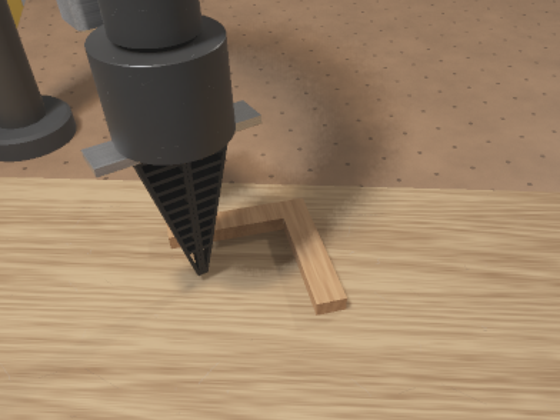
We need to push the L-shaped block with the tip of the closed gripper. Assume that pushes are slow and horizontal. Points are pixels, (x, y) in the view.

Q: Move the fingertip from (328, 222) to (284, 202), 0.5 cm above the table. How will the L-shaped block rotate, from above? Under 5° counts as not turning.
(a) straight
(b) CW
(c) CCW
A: c

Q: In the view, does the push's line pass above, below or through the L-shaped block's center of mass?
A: Above it

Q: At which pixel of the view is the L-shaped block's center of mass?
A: (271, 239)
